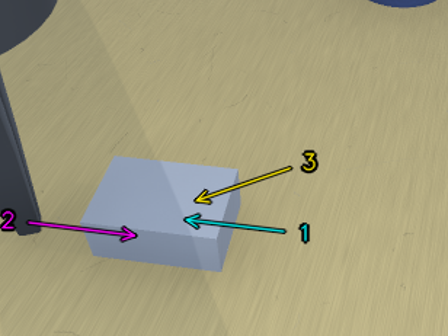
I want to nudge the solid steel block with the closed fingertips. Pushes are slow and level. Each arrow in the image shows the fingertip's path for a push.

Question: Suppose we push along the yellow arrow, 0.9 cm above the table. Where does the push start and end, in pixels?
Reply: From (290, 168) to (196, 200)

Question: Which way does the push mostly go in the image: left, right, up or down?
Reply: left

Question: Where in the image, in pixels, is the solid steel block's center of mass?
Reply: (166, 212)

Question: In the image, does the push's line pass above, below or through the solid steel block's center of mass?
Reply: Through it

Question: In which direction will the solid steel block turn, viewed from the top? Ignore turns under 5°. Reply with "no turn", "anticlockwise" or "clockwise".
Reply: no turn
